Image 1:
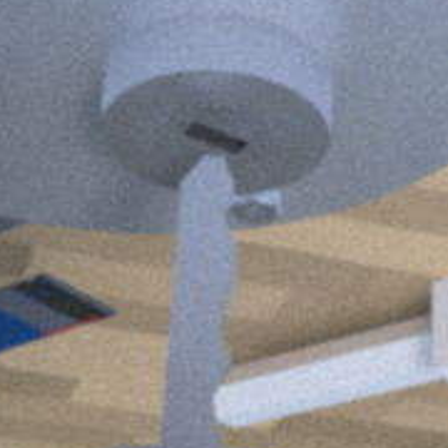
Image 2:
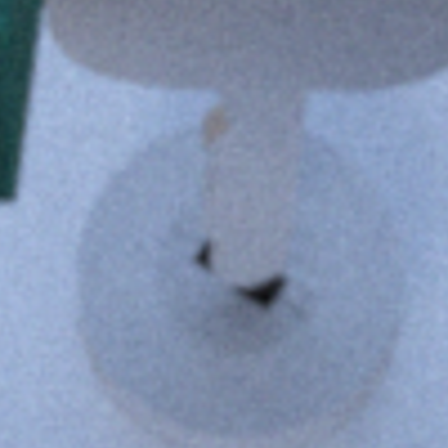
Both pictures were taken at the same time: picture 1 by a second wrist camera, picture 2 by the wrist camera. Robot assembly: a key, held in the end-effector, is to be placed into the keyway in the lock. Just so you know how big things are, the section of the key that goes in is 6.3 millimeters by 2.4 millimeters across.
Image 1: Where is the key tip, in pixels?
(214,162)
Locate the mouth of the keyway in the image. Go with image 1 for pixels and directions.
(215,137)
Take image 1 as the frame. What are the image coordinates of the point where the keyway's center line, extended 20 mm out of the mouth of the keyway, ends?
(207,314)
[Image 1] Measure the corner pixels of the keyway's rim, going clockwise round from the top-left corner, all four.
(181,133), (195,121), (249,142), (235,154)
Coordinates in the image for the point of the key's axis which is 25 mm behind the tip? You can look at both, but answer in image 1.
(197,392)
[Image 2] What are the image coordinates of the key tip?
(240,270)
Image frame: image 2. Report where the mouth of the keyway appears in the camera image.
(240,270)
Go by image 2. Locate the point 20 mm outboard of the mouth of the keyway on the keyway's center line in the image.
(242,160)
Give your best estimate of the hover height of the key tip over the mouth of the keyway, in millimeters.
4 mm
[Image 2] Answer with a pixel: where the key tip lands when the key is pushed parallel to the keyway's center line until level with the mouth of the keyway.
(239,288)
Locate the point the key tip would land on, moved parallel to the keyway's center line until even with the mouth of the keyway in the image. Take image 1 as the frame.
(215,130)
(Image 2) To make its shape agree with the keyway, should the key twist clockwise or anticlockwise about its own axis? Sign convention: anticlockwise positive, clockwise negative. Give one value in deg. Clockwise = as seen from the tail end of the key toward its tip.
-35
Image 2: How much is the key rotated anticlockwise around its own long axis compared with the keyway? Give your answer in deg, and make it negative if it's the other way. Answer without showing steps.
35
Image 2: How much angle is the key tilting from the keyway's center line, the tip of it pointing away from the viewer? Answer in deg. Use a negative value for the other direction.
-2
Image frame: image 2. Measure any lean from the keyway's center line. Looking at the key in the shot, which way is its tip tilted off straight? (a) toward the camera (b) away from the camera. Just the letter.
a
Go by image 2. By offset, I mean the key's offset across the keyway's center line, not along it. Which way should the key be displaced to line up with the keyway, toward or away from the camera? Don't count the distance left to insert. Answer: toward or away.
away
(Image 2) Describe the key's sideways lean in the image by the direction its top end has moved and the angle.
Right, 2°
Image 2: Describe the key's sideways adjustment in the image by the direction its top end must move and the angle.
Left, 2°
